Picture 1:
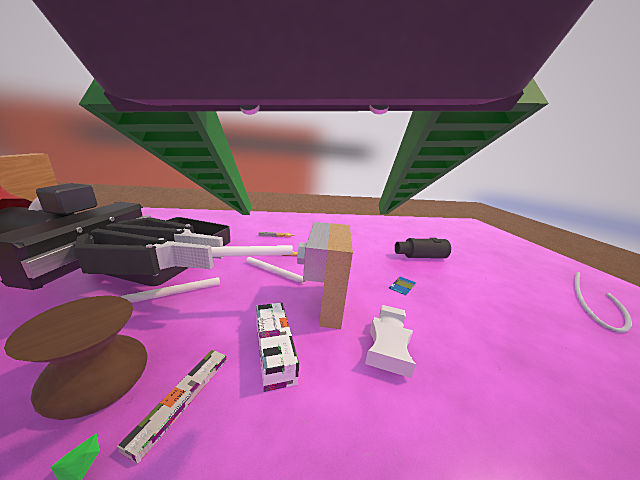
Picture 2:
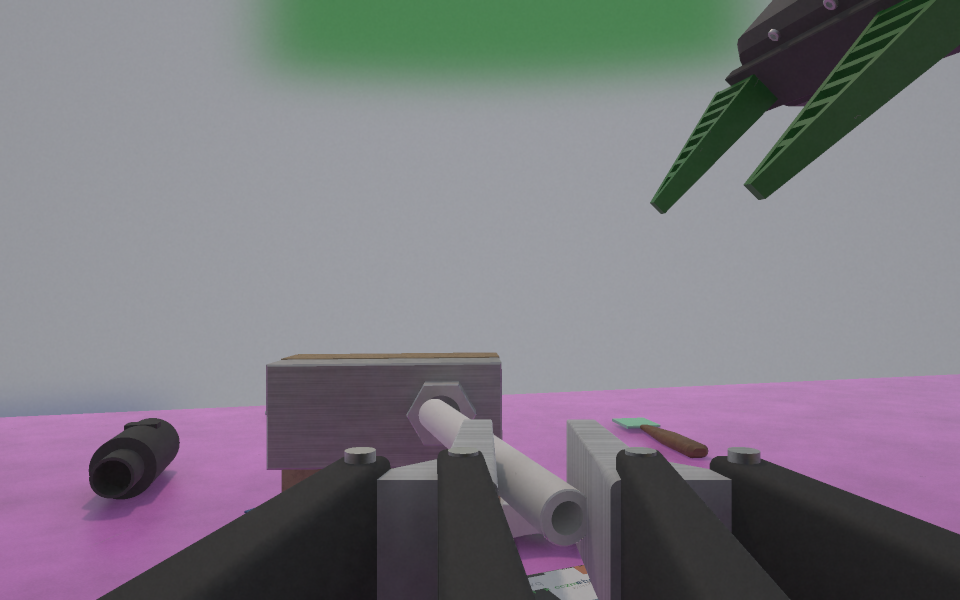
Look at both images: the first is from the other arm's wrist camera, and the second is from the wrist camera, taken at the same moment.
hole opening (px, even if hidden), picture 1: (298, 252)
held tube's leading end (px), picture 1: (292, 250)
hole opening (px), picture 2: (441, 414)
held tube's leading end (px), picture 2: (434, 414)
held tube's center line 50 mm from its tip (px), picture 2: (479, 450)
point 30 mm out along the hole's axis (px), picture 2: (438, 432)
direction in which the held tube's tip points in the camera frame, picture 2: [-0.29, -0.01, 0.96]
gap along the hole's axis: 7.2 mm
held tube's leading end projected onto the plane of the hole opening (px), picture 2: (435, 410)
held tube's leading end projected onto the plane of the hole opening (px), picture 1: (298, 250)

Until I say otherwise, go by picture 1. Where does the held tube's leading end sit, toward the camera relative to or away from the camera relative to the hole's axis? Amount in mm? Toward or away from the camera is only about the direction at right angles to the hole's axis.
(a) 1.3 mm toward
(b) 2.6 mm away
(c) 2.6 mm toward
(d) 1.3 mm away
d

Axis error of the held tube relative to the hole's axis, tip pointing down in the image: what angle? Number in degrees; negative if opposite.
-7.7

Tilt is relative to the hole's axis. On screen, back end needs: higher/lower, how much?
Higher, 7.7°

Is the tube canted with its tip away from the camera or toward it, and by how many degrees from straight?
Tip away from the camera, 13.3°
